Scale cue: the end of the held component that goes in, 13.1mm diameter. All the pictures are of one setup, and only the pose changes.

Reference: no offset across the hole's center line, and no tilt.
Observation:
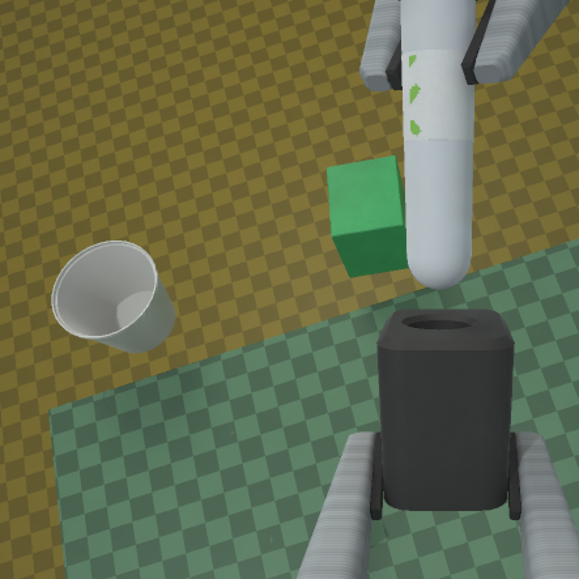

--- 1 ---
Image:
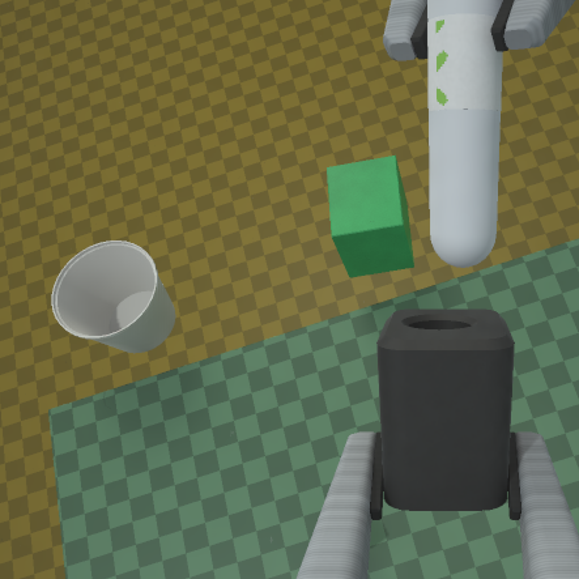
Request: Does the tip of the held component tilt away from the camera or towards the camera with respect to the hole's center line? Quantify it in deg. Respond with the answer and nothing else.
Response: 0°
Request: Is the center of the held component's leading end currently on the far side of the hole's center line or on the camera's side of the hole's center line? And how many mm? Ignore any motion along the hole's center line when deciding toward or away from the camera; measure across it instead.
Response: Camera's side, 2.0 mm
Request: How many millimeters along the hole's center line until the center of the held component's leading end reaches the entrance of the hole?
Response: 11.3 mm

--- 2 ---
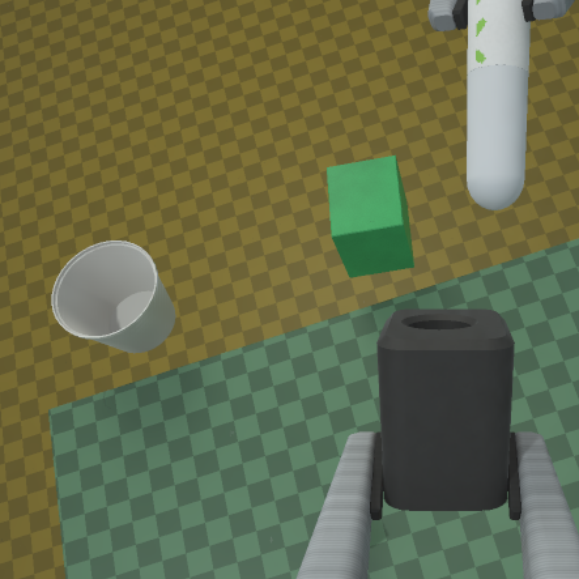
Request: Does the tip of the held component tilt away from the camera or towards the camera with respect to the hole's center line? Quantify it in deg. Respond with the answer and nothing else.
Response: Towards, 8°
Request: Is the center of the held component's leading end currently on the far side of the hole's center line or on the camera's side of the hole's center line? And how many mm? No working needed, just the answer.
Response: Far side, 21.9 mm
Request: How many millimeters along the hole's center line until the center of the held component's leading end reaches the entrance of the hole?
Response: 21.1 mm

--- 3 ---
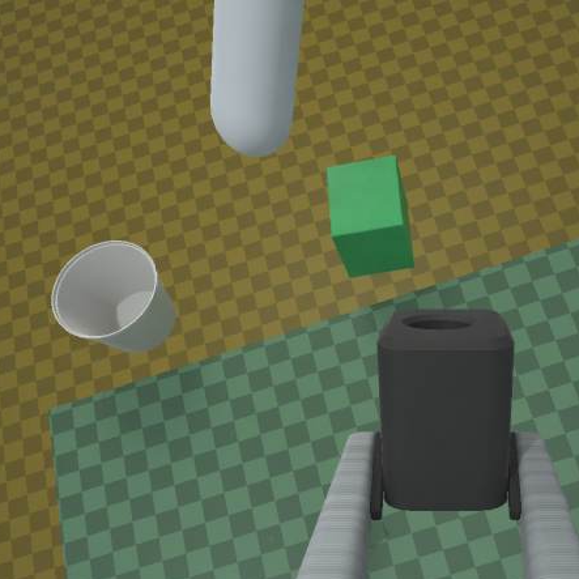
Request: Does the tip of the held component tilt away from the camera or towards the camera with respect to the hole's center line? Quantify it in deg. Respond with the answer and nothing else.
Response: Away, 10°
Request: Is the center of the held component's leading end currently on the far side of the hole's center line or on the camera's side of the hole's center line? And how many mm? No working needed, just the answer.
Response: Camera's side, 6.2 mm
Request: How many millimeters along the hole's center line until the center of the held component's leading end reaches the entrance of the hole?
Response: 31.0 mm

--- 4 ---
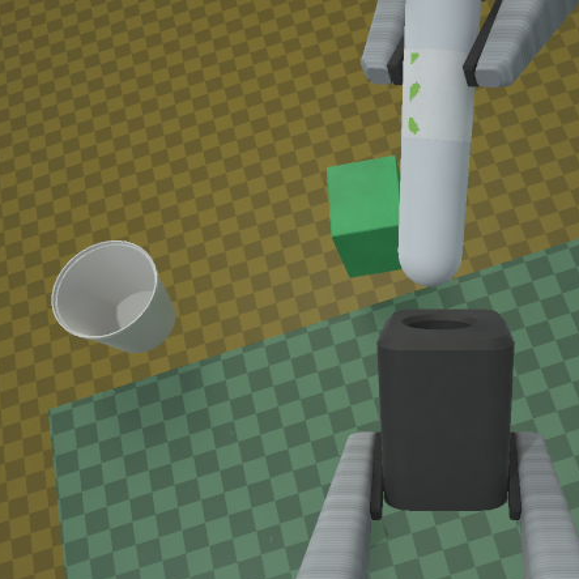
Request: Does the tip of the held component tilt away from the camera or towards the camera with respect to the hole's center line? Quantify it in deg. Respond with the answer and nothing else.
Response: Away, 2°
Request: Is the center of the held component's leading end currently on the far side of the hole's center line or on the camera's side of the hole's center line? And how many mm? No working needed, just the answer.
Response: Far side, 1.5 mm
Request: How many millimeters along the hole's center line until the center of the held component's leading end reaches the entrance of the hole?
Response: 7.1 mm

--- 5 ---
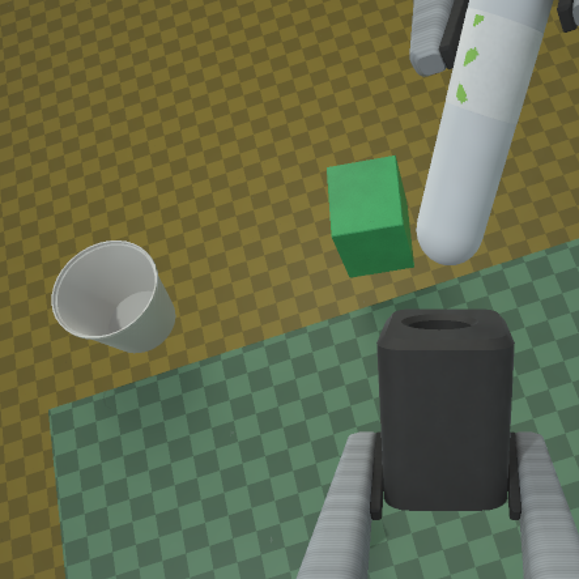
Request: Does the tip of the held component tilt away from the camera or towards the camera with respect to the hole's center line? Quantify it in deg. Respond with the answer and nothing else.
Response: Away, 8°
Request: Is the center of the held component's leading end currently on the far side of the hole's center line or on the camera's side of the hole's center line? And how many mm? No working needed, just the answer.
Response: Camera's side, 2.5 mm
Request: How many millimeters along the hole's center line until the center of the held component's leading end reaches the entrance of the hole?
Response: 12.2 mm

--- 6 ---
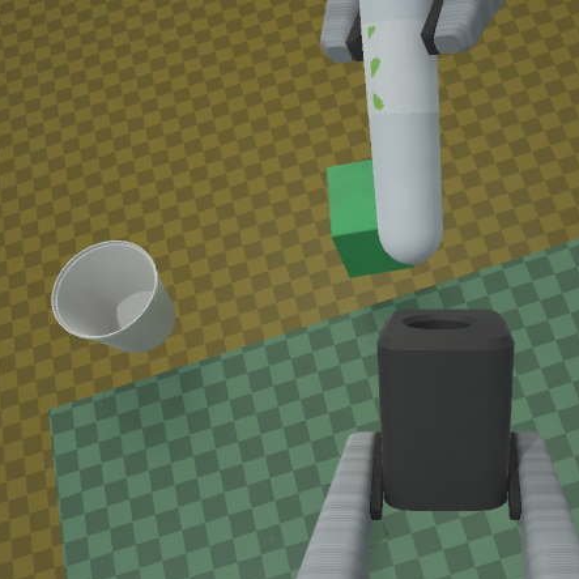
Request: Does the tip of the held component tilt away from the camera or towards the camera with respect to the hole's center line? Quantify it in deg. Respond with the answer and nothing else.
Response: Away, 5°
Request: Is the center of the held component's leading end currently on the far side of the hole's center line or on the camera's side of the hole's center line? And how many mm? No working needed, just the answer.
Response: Far side, 3.0 mm
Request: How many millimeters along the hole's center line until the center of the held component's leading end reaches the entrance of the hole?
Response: 11.5 mm

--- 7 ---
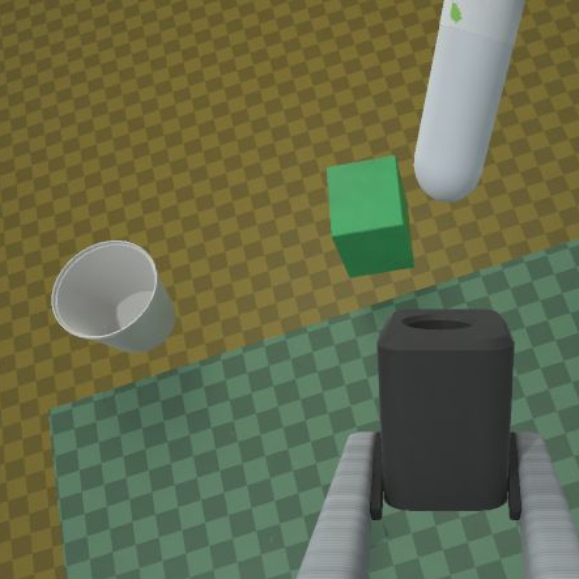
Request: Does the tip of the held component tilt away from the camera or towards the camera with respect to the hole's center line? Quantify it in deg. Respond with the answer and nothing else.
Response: Away, 8°
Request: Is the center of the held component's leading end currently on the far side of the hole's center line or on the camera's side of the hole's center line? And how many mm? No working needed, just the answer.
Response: Camera's side, 0.3 mm
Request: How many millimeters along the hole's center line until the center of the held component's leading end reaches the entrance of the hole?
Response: 23.6 mm
